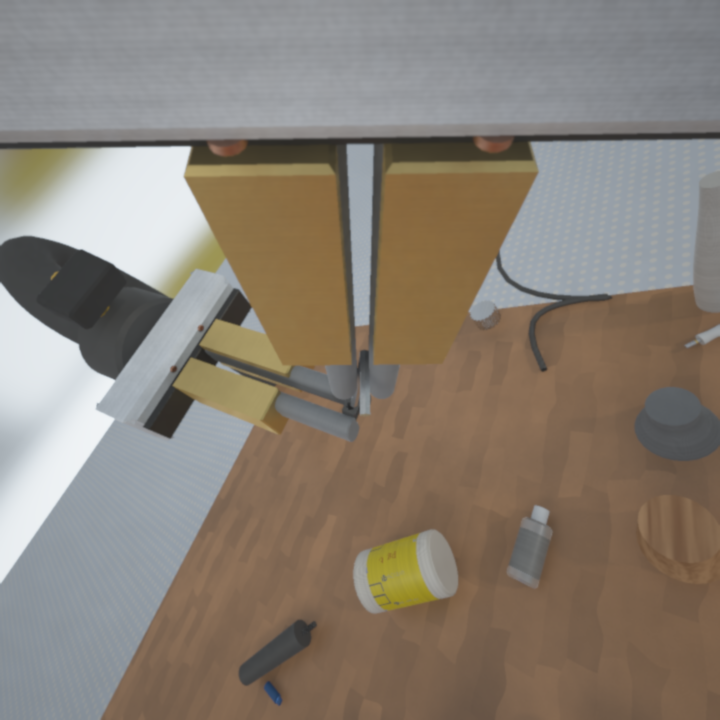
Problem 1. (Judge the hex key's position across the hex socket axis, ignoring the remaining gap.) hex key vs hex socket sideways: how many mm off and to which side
2 mm, right
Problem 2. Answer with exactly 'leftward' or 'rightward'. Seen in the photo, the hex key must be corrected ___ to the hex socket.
leftward
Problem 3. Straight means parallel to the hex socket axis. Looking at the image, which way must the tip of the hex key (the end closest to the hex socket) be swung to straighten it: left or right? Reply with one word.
right
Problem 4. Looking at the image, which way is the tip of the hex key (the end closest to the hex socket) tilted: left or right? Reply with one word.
left
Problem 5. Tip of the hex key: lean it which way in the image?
Right
